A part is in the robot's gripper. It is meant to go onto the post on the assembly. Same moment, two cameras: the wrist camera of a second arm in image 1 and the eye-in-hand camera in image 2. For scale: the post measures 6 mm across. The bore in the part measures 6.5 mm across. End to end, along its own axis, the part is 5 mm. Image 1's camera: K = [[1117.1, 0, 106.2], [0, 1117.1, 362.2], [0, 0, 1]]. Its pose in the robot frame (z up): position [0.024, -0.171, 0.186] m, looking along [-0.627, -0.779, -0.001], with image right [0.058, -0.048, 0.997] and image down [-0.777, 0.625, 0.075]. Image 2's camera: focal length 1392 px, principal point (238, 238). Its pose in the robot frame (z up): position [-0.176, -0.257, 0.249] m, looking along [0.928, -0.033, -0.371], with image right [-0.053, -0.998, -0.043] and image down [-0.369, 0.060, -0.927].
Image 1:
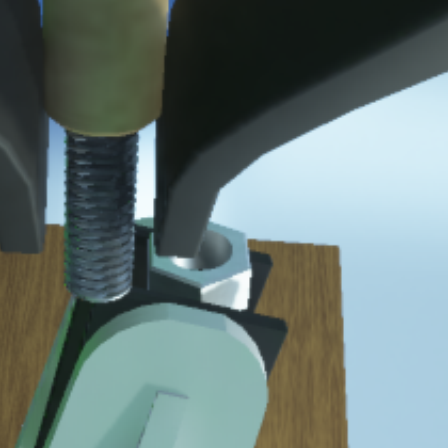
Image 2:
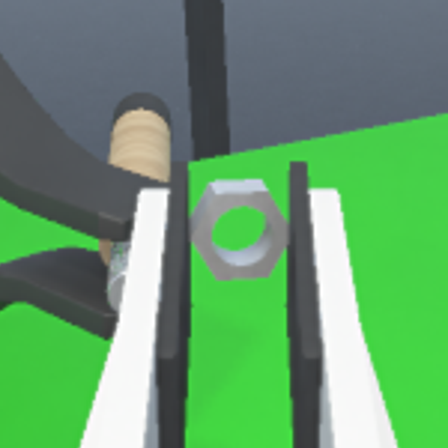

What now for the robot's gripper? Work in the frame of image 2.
Swing the part's back end 5° left and 2° away from the camera, pivoting on its leading end. Shift the part 11.7 mm left and 9.5 mm away from the camera. Then slide it straight on.
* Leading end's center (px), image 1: (199, 249)
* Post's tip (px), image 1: (98, 283)
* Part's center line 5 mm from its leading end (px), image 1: (196, 288)
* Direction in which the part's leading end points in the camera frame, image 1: [-0.01, -0.72, -0.70]
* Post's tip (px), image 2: (132, 294)
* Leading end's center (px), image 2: (235, 222)
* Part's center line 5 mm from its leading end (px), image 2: (242, 236)
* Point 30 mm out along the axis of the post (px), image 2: (126, 416)
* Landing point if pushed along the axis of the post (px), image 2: (233, 211)
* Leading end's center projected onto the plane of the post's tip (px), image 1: (202, 217)
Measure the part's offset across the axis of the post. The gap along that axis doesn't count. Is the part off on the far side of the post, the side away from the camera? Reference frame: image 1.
Yes
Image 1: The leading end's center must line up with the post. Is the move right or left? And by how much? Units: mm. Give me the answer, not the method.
Left, 9.0 mm
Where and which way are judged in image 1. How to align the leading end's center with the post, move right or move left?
Left
